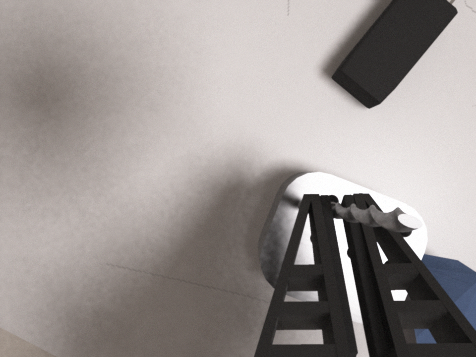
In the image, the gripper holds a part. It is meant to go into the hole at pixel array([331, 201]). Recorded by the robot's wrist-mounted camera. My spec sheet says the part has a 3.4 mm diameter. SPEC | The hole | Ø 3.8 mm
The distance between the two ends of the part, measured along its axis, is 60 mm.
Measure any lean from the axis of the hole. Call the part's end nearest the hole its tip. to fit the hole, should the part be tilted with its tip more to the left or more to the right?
right
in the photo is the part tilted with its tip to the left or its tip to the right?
left
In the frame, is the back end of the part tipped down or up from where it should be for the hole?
up
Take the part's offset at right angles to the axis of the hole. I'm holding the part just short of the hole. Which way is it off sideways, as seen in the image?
Left.
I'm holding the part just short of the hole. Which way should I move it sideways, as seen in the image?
Right.
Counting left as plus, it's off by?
8.5 mm
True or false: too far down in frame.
True
